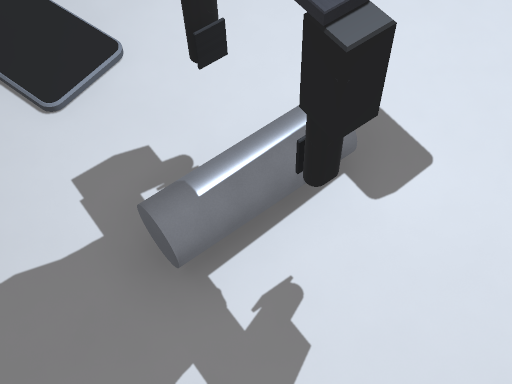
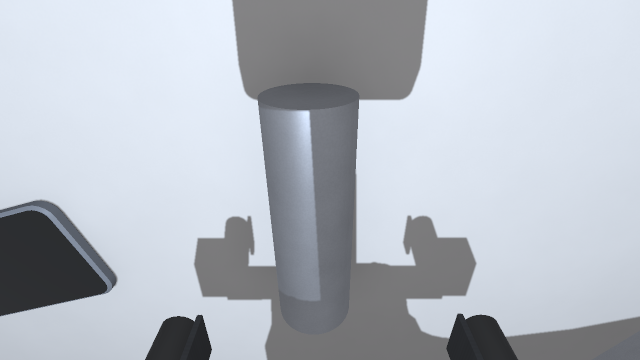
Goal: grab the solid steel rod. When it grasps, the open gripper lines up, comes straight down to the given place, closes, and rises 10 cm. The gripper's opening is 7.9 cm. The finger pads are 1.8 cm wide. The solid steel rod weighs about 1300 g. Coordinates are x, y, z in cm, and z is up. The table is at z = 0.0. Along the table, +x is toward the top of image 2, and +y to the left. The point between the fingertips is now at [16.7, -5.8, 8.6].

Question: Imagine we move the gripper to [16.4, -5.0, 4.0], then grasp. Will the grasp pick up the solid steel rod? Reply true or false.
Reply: false

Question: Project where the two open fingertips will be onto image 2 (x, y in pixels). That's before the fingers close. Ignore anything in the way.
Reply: [221, 244] and [395, 244]

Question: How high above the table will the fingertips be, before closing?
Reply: 4.0 cm
